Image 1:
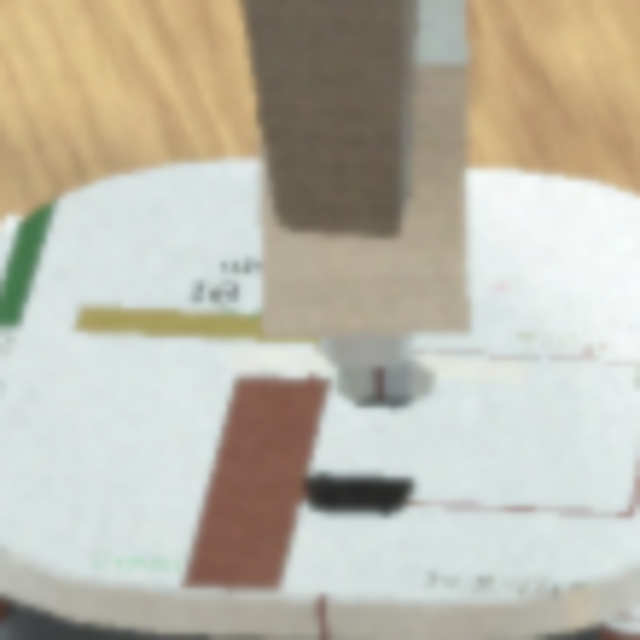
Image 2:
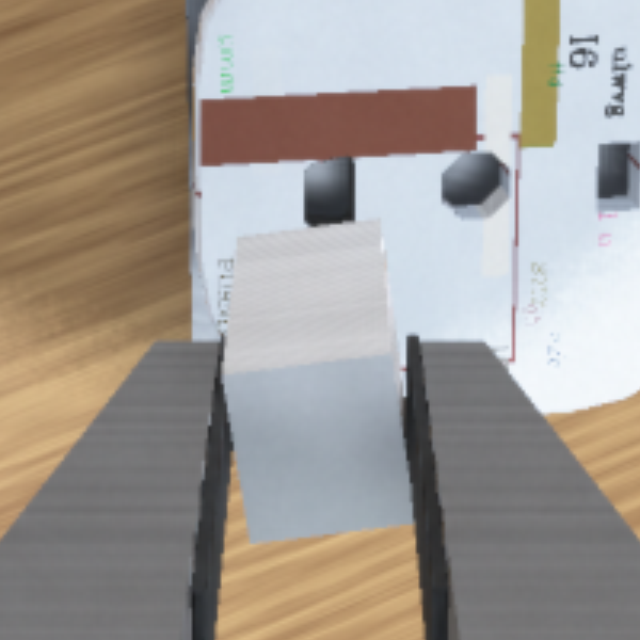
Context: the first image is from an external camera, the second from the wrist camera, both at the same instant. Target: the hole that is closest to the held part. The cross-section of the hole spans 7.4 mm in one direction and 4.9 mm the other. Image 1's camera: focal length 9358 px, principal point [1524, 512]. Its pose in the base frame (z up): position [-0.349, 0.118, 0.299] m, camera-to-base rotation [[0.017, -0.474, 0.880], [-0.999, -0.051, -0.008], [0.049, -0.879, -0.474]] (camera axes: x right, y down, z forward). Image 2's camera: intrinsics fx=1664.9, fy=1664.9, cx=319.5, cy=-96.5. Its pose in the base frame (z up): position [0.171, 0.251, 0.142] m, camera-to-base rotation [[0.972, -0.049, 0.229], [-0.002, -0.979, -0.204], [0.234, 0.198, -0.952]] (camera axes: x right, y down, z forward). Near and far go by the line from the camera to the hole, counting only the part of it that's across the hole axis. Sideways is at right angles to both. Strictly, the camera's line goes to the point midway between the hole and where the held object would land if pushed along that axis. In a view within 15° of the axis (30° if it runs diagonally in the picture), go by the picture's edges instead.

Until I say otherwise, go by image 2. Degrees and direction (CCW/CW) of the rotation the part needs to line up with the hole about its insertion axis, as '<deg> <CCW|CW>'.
8 CW
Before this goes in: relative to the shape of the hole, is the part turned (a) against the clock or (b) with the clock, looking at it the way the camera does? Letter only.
a
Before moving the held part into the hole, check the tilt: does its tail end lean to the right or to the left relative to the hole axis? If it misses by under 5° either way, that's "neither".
left
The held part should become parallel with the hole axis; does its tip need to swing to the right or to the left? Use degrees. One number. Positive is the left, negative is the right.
9
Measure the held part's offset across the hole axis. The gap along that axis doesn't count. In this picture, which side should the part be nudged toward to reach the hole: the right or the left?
It should be nudged toward the right.
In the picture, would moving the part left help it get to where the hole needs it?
No
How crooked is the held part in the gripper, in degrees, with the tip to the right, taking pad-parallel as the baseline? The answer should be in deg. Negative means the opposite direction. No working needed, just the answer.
0
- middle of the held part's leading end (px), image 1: [366, 347]
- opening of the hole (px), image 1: [357, 494]
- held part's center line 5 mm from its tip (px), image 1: [365, 289]
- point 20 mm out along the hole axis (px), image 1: [351, 241]
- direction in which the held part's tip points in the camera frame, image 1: [-0.07, 0.74, 0.67]
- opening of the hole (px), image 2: [329, 194]
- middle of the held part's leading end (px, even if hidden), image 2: [319, 268]
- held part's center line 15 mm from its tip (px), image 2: [319, 352]
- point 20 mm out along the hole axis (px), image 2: [368, 282]
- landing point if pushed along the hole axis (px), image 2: [297, 209]
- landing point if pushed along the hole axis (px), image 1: [370, 520]
